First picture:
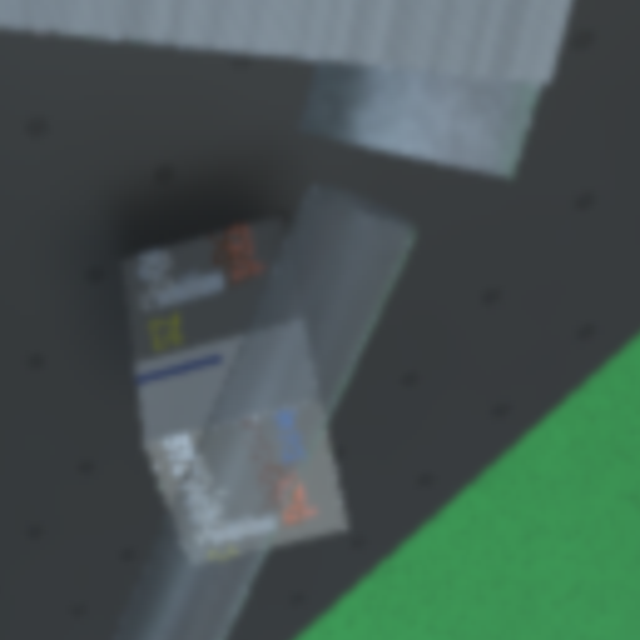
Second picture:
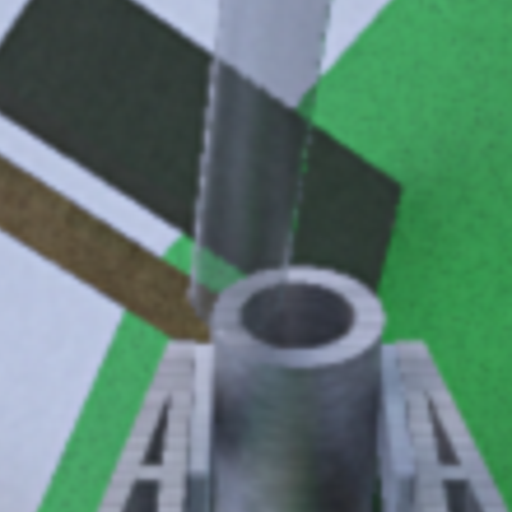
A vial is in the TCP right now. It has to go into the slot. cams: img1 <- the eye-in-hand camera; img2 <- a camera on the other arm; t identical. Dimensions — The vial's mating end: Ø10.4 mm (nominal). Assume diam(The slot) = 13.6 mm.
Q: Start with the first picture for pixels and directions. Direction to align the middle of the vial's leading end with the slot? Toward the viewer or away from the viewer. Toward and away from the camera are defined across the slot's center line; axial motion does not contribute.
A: Away
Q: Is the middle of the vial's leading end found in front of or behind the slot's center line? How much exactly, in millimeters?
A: In front, 8.2 mm
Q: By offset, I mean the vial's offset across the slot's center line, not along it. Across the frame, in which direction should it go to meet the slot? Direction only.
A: right
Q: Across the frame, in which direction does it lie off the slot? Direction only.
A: left
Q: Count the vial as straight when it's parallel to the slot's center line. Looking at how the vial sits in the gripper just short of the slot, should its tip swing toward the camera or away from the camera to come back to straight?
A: Its tip should swing 4° away from the camera.
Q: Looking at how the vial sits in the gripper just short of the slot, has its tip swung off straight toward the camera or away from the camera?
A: Its tip has swung 4° toward the camera.
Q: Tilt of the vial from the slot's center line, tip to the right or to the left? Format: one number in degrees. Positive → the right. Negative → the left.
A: 9
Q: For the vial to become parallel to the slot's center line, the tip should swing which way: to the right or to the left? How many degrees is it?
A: Left, 9 deg
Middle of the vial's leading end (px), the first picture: (364,205)
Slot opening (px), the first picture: (404,153)
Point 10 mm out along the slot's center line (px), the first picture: (372,264)
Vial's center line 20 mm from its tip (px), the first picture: (270,413)
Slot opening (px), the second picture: (297,315)
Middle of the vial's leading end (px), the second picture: (235,304)
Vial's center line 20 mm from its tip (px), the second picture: (254,161)
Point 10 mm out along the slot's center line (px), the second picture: (299,242)
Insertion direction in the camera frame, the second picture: [0.00, 0.83, 0.56]
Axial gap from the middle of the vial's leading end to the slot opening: 4.7 mm
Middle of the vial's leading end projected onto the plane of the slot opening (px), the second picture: (235,338)
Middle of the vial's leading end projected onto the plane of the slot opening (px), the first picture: (380,148)
